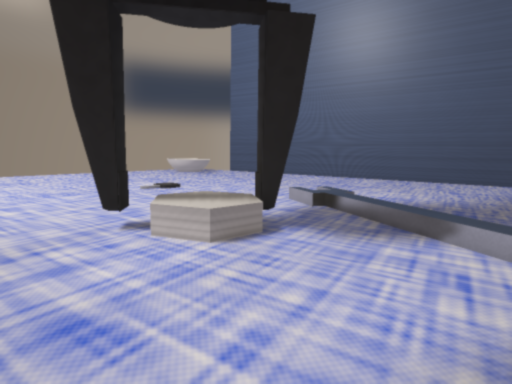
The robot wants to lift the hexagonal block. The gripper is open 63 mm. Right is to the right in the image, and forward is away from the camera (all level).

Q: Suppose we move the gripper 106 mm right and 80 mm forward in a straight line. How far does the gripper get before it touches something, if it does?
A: About 16 mm
